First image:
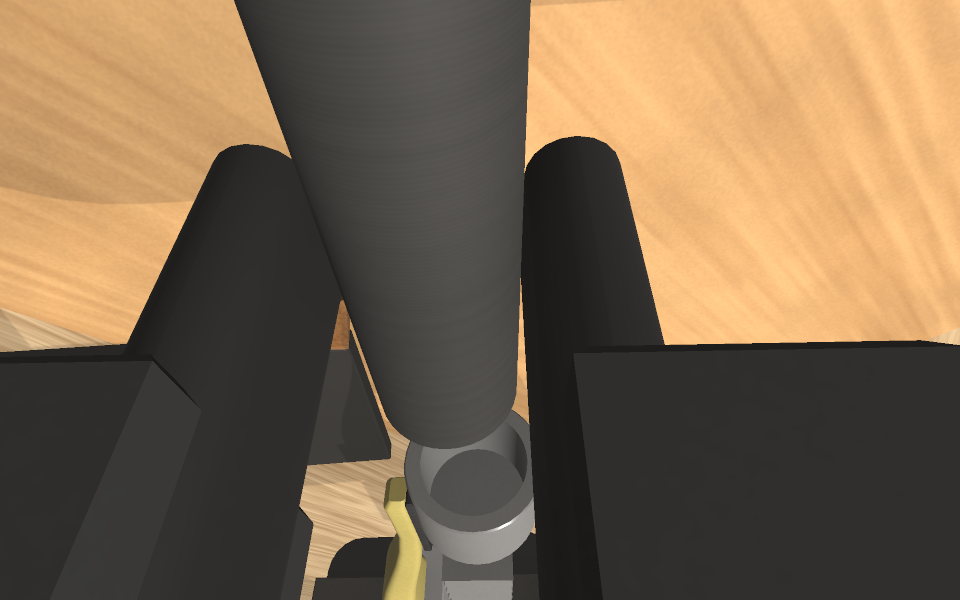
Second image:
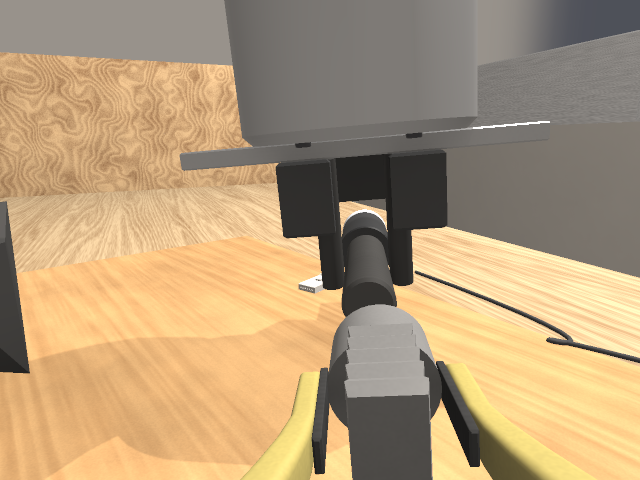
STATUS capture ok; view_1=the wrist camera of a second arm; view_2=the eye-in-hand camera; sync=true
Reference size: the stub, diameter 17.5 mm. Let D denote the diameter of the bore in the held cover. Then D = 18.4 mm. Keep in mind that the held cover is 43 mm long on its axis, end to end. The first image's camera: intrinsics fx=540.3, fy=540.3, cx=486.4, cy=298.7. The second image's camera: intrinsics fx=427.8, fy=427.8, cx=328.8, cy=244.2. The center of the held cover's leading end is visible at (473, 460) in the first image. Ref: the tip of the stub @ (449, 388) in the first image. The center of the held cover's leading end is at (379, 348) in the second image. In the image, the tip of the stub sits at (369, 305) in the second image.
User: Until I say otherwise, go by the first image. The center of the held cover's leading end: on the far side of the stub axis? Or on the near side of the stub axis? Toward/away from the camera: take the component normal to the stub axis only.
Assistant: Far side
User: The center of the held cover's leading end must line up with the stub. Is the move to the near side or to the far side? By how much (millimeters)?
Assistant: Near side, 1.2 mm
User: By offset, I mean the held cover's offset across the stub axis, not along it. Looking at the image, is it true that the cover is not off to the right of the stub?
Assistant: No
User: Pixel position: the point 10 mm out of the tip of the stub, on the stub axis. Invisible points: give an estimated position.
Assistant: (454, 423)
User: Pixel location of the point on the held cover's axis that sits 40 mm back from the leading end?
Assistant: (481, 530)
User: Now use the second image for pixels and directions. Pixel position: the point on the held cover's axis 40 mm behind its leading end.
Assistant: (391, 462)
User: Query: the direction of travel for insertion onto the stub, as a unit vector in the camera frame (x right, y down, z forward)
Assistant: [0.07, -0.22, 0.97]
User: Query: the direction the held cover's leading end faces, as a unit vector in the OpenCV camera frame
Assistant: [0.07, -0.22, 0.97]
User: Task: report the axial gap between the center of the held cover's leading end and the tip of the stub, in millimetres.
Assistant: 27.2 mm
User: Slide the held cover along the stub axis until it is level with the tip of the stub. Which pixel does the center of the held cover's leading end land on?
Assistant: (375, 309)
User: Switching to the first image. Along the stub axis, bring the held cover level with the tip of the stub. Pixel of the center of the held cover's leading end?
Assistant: (464, 378)
